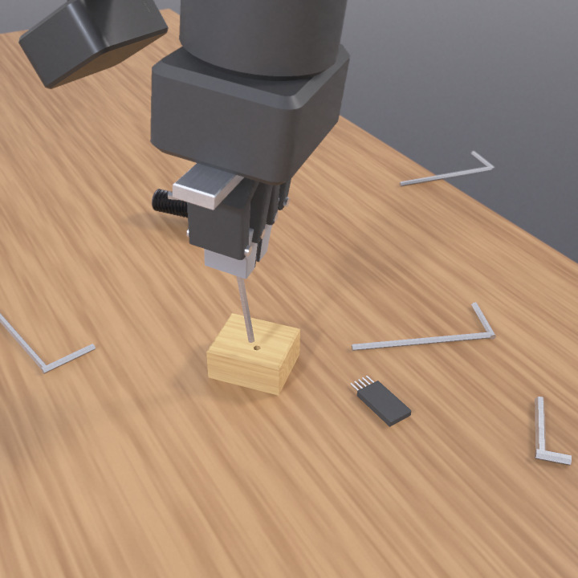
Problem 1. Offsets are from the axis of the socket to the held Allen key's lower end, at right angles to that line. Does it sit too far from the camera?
No.
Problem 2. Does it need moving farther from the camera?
Yes.
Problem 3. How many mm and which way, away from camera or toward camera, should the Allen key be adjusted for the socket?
3.0 mm away from the camera.
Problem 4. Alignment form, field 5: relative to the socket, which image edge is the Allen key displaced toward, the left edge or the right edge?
Left edge
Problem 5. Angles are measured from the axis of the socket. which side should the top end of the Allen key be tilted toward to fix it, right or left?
right
